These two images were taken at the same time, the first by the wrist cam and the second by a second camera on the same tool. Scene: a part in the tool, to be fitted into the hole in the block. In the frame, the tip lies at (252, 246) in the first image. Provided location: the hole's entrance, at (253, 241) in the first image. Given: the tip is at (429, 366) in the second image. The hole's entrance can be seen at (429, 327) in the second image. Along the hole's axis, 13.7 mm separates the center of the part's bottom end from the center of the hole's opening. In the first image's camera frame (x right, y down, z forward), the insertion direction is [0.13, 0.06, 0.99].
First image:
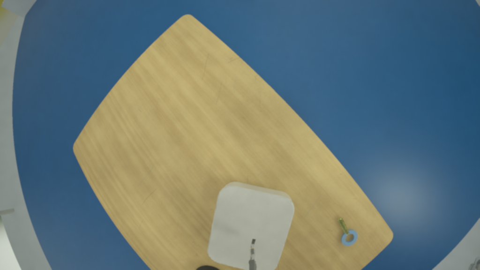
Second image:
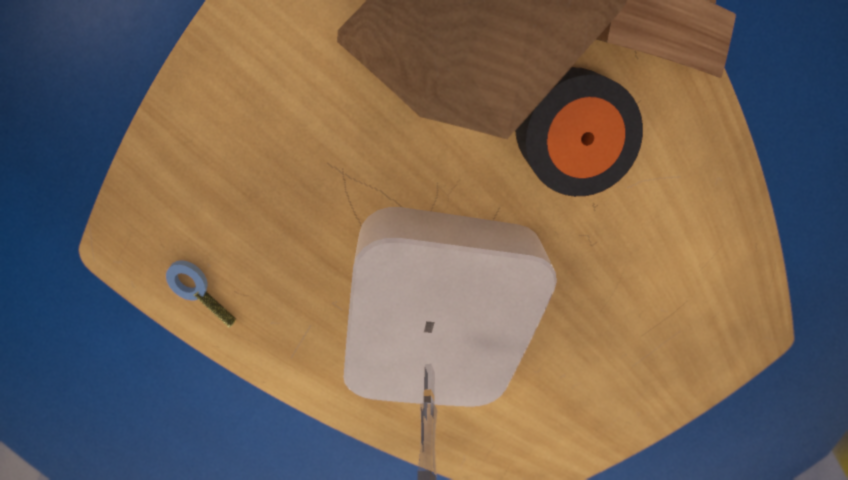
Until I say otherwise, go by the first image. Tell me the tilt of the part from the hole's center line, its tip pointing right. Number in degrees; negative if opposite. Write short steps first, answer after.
Tip at (252, 246)
30 mm back along its center line: (252, 262)
If it were straight, that would be at (249, 268)
The difference has a component of 2.6 px right
At about 1.67 px/mm, that's 2.6 / 1.67 = 1.6 mm
Its tail end leans asin(1.6 / 30) = 3° that way, so its tip points left
Answer: -3

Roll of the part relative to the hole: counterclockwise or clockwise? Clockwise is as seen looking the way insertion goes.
counterclockwise

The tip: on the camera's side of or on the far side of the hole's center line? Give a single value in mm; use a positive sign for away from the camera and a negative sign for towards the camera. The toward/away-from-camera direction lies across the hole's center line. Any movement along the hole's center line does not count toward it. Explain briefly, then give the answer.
The first image: tip at (252, 246), hole at (253, 241)
The second image: tip at (429, 366), hole at (429, 327)
Let g be the gap along the axis, d the offset away from the first image's camera, and s the offset to the right in the first image
s ≈ 0.1 mm
In the first image it looks 3.5 mm out along the axis: 0.46 g + 0.89 d = 3.5
In the second image it looks 11.8 mm out along the axis: 0.7 g - 0.7 d - 0.1 s = 11.8
Solving: g = 13.7 mm, d = -3.2 mm
Answer: -3.2

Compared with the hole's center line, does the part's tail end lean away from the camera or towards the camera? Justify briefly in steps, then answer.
If it were straight, the part would be seen about 28° from end-on
It's seen about 20° from end-on
Its tail end leans 28 - 20 = 8° towards the camera, so its tip points away from the camera
Answer: towards
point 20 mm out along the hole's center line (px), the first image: (251, 253)
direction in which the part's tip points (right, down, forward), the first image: [0.06, 0.20, 0.98]
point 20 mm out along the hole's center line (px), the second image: (432, 376)
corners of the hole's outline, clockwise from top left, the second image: (426, 321), (434, 322), (431, 333), (423, 332)
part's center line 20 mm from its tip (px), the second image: (428, 428)
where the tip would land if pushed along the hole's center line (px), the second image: (427, 334)
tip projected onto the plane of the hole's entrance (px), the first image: (254, 238)

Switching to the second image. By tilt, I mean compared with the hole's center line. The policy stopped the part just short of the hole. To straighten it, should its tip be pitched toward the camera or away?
Its tip should be pitched away from the camera.

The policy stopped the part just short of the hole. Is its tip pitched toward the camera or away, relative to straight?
Its tip is pitched toward the camera.
